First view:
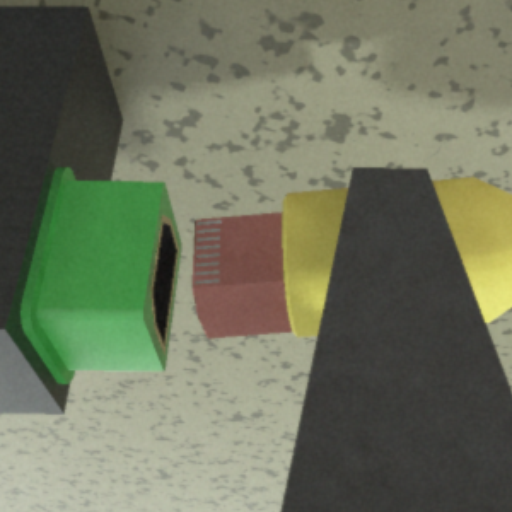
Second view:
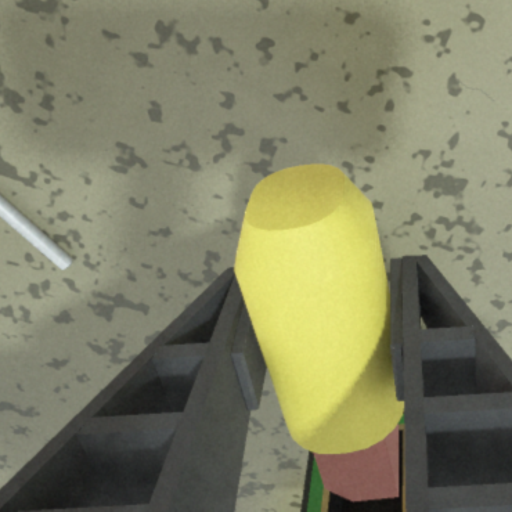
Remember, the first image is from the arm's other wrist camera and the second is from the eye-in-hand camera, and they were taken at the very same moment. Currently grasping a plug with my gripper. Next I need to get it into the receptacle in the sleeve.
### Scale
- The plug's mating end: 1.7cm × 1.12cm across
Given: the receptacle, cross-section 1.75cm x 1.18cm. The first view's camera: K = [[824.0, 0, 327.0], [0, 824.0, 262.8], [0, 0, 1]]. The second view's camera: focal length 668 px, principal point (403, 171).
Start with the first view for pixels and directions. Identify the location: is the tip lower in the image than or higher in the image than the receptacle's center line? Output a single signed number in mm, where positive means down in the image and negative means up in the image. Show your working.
Tip at (201, 272), receptacle at (164, 277)
Gap along the axis ≈ 5.5 mm
Pushed straight in, it lands at (165, 272)
Its miss has a component of 5.0 px up in the image
Scale that way ≈ 6.57 px/mm
Offset = 5.0 / 6.57 = 0.8 mm
So: -0.8

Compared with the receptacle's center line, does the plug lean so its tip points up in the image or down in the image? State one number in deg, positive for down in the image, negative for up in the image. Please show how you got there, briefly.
Tip at (201, 272)
30 mm back along its center line: (397, 256)
If it were straight, that would be at (398, 274)
The difference has a component of 18.3 px up in the image
At about 6.61 px/mm, that's 18.3 / 6.61 = 2.8 mm
Its rear end leans asin(2.8 / 30) = 5° that way, so its tip points down in the image
So: +5

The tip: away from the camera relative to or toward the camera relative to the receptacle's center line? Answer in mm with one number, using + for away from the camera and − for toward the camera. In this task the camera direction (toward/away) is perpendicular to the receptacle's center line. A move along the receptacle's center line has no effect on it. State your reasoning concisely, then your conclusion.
The first view: tip at (201, 272), receptacle at (164, 277)
The second view: tip at (363, 452), receptacle at (366, 477)
Let g be the gap along the axis, d the offset away from the first view's camera, and s the offset downward in the first view
s ≈ -0.8 mm
In the first view it looks 5.5 mm out along the axis: 0.98 g + 0.21 d = 5.5
In the second view it looks 0.1 mm across the axis (right is positive): 0.94 d + 0.35 s = 0.1
Solving: g = 5.5 mm, d = 0.4 mm
So: +0.4

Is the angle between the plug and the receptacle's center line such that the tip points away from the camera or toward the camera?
Away

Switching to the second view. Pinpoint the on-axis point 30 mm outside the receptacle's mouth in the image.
(345, 349)

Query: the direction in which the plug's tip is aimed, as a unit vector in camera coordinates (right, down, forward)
[0.14, 0.86, 0.49]

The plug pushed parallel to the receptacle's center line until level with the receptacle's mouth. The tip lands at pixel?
(366, 472)

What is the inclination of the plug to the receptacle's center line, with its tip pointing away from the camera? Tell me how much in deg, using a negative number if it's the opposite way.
-4

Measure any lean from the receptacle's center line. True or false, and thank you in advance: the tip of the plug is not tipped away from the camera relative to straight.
True
